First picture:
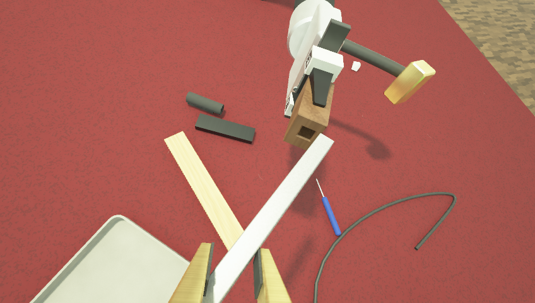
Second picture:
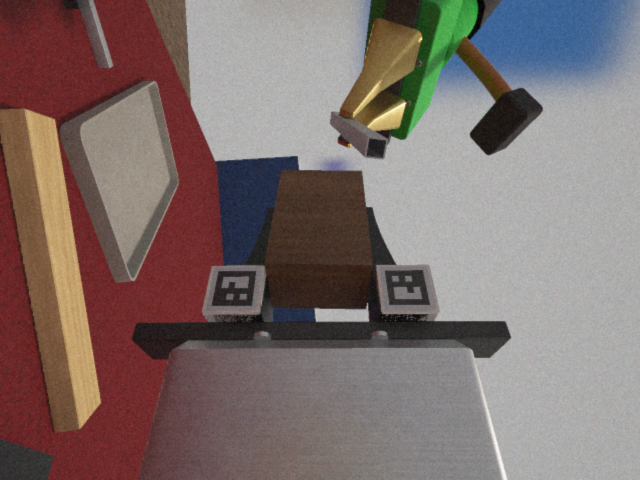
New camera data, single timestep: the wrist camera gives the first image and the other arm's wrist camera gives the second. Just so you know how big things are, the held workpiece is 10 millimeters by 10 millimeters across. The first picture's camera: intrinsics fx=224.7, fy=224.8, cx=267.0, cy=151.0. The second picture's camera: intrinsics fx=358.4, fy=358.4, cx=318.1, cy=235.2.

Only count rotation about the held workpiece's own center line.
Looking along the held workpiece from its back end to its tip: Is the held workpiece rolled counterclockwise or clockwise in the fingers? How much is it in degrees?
Counterclockwise, 11°
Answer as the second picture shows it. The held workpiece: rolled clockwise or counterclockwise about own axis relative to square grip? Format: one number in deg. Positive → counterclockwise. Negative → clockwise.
-11
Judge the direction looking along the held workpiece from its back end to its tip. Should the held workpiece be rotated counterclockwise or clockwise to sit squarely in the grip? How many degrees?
Clockwise, 11°
